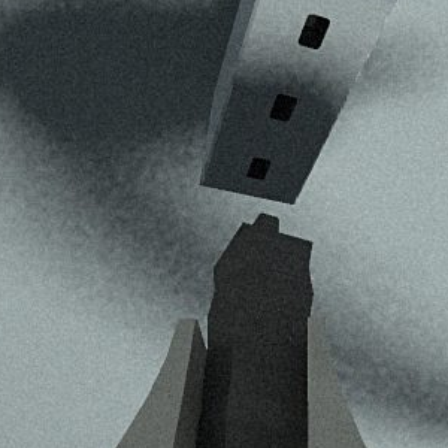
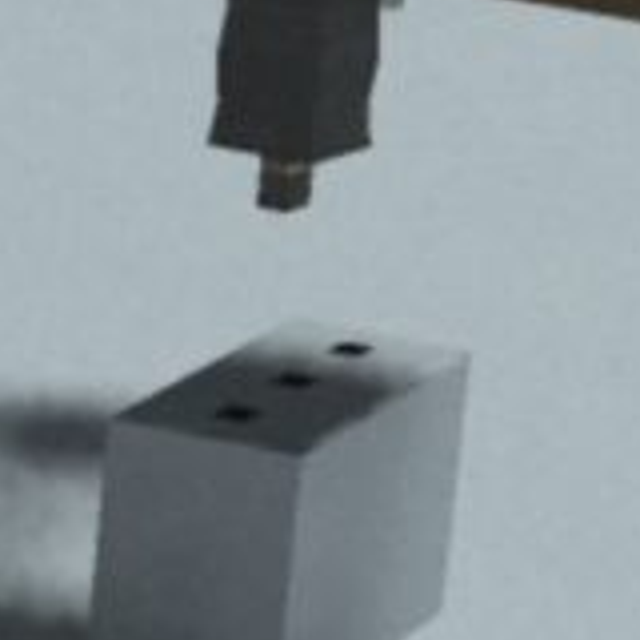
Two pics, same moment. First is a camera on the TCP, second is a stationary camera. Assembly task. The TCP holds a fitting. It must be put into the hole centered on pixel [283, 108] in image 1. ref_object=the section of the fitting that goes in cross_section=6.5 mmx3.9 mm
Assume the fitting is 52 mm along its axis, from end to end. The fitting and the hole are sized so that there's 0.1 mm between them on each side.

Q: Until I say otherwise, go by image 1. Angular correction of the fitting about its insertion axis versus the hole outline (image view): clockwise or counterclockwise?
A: counterclockwise
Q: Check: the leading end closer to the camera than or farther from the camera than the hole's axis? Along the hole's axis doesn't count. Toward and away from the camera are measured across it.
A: Farther
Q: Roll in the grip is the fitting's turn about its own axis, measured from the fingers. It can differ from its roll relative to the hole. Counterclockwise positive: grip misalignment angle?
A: -26°
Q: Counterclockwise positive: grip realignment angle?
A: +26°
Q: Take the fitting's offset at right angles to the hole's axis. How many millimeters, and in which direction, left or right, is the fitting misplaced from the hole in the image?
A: 2.6 mm, left
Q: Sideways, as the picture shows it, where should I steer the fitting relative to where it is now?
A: Further right
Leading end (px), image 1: [263, 224]
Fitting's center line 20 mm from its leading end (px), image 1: [257, 324]
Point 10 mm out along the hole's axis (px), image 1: [281, 144]
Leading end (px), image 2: [282, 206]
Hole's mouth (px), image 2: [295, 380]
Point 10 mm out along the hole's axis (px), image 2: [304, 293]
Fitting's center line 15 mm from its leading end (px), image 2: [296, 71]
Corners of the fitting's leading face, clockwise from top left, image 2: [253, 207], [280, 198], [312, 205], [285, 214]
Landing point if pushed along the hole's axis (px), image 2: [263, 397]
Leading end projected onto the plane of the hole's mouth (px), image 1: [268, 141]
